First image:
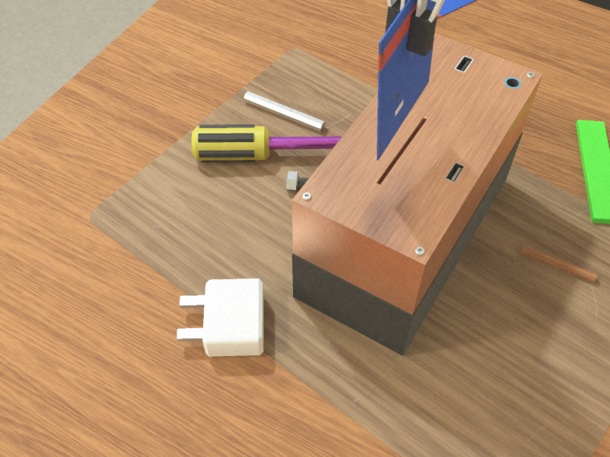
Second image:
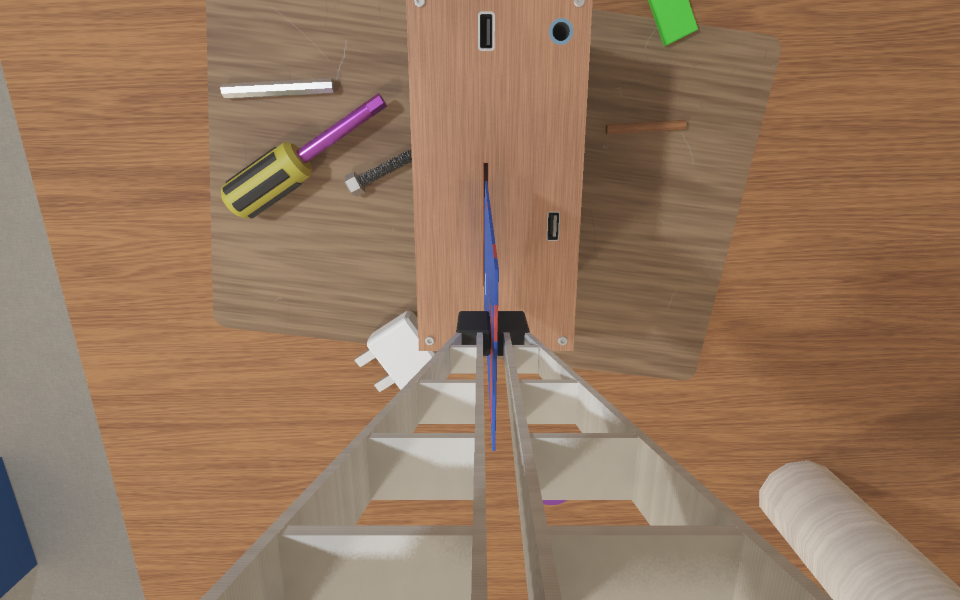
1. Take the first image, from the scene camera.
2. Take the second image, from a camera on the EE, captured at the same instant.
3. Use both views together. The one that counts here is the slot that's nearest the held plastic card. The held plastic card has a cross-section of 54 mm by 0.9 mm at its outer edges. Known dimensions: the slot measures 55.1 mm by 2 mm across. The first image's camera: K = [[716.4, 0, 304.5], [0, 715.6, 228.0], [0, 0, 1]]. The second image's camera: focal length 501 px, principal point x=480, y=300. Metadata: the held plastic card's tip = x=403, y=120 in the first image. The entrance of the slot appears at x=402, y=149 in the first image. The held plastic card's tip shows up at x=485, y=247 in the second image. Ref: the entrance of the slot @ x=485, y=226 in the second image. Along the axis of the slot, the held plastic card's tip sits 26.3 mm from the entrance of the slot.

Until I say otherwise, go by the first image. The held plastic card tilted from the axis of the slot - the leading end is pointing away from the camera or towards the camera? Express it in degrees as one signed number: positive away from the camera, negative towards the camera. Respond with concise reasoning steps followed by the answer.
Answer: Leading end at x=403, y=120
50 mm back along its center line: x=408, y=54
If it were straight, that would be at x=415, y=41
The difference has a component of 13.2 px towards the camera
At about 1.49 px/mm, that's 13.2 / 1.49 = 8.9 mm
Its tail end leans asin(8.9 / 50) = 10° that way, so its leading end points away from the camera
Final answer: 10
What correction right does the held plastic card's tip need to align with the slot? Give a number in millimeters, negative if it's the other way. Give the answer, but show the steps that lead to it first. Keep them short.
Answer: Leading end at x=403, y=120, slot at x=402, y=149
Gap along the axis ≈ 26.3 mm
Pushed straight in, it lands at x=397, y=155
Its miss has a component of 4.0 px left
Scale that way ≈ 1.89 px/mm
Offset = 4.0 / 1.89 = 2.1 mm
Final answer: 2.1
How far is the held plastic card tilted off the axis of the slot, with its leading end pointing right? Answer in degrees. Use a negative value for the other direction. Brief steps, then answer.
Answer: Leading end at x=403, y=120
50 mm back along its center line: x=408, y=54
If it were straight, that would be at x=415, y=41
The difference has a component of 5.2 px left
At about 2.27 px/mm, that's 5.2 / 2.27 = 2.3 mm
Its tail end leans asin(2.3 / 50) = 3° that way, so its leading end points right
Final answer: 3
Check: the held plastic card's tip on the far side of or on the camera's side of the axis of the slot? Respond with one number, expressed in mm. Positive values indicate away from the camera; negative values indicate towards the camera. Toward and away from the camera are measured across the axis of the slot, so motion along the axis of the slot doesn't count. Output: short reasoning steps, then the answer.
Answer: Leading end at x=403, y=120, slot at x=402, y=149
Gap along the axis ≈ 26.3 mm
Pushed straight in, it lands at x=397, y=155
Its miss has a component of 6.6 px towards the camera
Scale that way ≈ 1.39 px/mm
Offset = 6.6 / 1.39 = 4.7 mm
Final answer: -4.7
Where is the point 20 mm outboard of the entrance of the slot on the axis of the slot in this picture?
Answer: x=407, y=123
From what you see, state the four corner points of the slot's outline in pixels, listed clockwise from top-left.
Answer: x=423, y=117, x=426, y=118, x=380, y=183, x=377, y=182
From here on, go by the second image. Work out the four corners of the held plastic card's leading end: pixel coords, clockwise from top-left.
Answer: x=484, y=184, x=487, y=184, x=486, y=304, x=484, y=304
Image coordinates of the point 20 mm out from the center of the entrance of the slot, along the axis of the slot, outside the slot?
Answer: x=486, y=232
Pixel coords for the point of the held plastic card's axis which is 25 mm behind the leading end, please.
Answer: x=487, y=272
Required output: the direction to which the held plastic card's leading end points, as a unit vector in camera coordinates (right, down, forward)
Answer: [-0.02, -0.45, 0.89]
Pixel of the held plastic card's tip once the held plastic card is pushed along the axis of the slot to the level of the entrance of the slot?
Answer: x=484, y=237
